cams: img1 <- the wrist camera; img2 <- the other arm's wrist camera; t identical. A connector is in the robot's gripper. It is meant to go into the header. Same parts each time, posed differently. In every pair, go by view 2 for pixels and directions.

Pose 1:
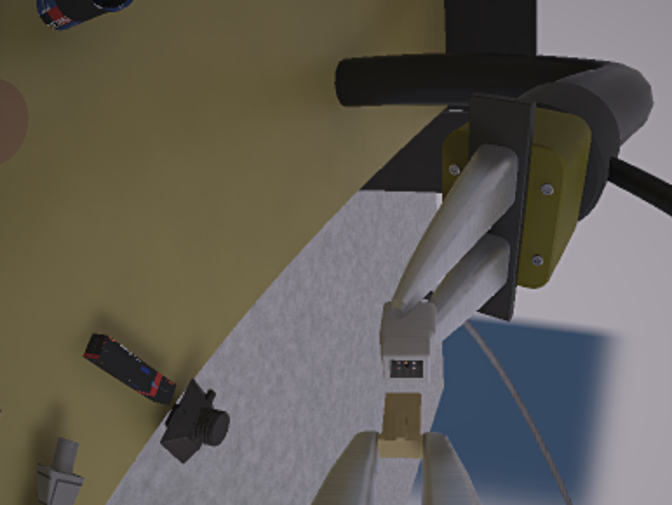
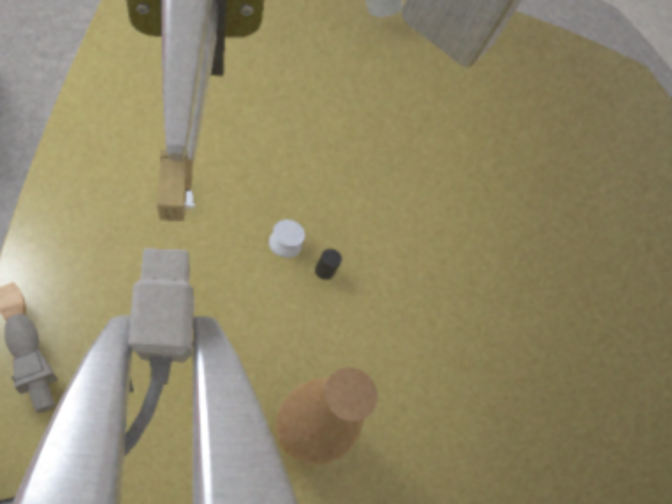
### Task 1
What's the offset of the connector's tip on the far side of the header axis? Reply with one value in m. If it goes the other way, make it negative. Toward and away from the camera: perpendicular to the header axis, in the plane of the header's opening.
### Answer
0.000

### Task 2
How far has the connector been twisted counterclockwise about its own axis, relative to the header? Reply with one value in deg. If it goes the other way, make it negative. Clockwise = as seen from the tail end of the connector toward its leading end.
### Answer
0

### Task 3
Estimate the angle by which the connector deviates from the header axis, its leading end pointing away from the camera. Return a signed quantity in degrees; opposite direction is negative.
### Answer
0
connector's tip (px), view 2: x=171, y=214
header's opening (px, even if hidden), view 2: x=167, y=258
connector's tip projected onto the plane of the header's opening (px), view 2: x=167, y=258

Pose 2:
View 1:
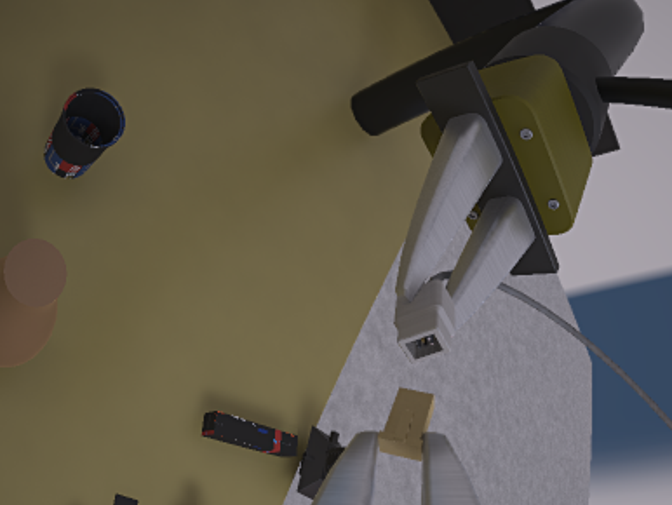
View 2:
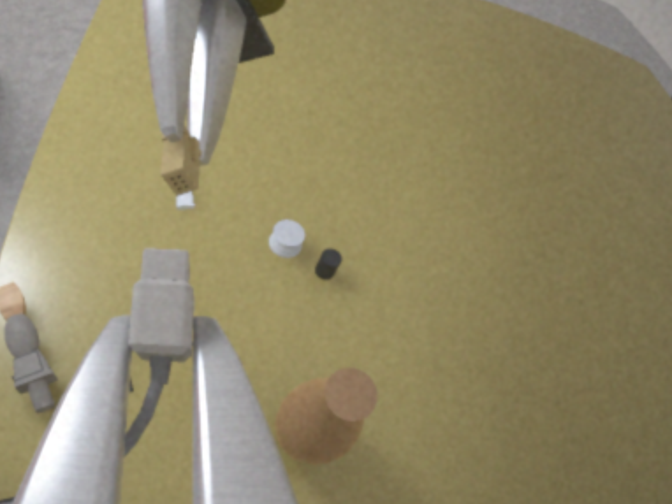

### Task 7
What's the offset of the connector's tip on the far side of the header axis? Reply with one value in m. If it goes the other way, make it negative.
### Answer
0.000

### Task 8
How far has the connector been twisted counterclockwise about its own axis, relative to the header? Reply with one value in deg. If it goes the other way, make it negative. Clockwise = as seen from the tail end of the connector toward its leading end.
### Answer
-26

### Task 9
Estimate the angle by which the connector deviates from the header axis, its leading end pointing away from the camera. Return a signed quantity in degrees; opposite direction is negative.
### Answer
-16
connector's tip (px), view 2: x=179, y=182
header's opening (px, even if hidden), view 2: x=167, y=258
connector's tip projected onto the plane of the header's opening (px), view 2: x=174, y=259
